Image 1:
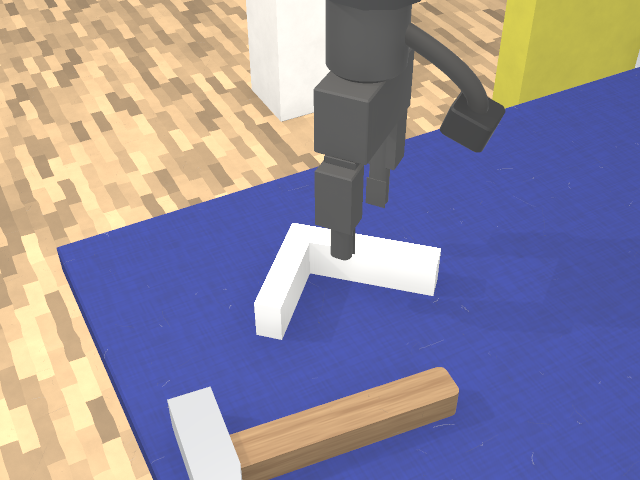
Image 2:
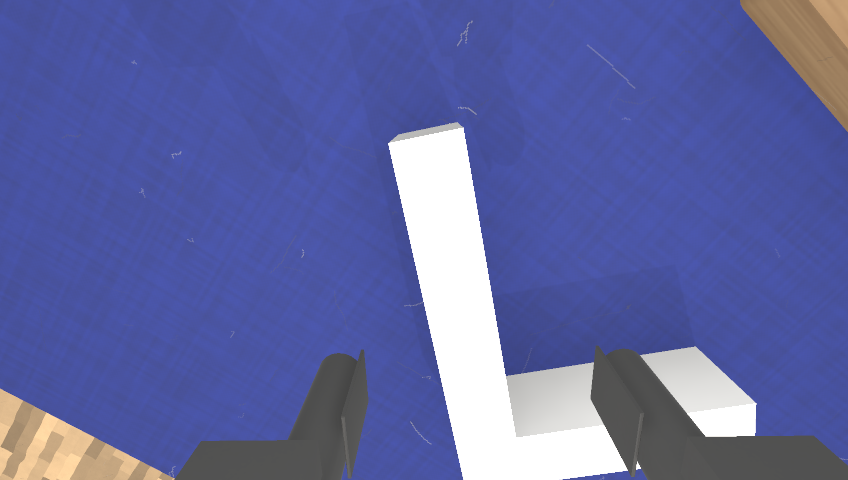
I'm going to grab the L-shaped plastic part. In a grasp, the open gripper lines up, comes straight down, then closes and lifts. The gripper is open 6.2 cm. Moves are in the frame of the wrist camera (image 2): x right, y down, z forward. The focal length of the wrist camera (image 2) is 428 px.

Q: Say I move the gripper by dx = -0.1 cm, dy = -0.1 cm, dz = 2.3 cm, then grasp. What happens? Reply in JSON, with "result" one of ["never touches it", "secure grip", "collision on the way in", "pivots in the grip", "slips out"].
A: {"result": "secure grip"}
